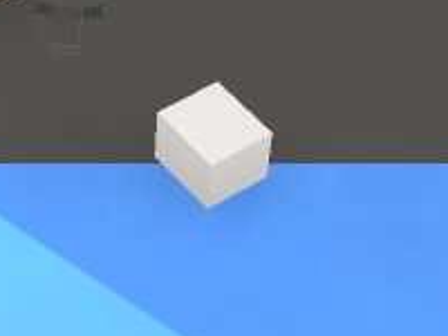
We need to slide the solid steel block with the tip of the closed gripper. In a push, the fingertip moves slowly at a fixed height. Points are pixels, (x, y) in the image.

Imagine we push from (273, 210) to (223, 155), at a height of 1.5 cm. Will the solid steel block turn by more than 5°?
No.
